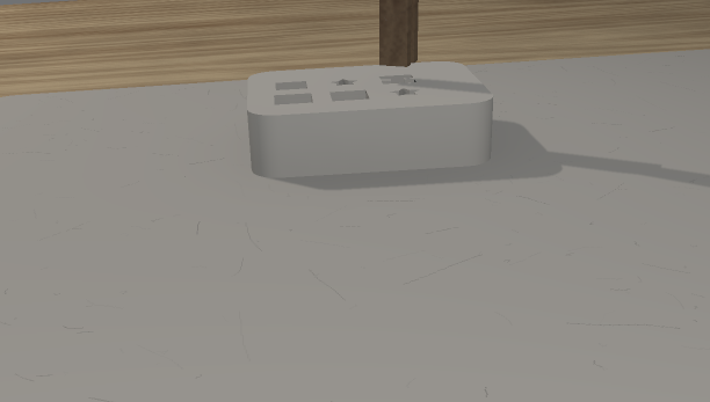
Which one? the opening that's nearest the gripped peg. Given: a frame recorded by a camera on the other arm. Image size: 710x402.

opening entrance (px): [397, 79]
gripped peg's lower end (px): [398, 63]
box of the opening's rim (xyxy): [379, 74, 415, 83]
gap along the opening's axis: 6.4 mm
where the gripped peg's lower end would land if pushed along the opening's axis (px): [398, 80]
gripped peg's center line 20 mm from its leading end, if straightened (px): [398, 6]
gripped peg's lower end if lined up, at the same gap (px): [397, 61]
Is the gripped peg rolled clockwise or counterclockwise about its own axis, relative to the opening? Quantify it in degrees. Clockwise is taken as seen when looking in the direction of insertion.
clockwise, 29°
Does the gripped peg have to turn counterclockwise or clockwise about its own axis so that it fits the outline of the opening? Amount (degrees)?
counterclockwise, 29°
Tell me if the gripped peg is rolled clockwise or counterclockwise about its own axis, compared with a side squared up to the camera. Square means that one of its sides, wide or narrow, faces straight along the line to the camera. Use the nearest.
clockwise
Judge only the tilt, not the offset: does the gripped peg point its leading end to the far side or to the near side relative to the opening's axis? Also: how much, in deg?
near side, 1°
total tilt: 1°
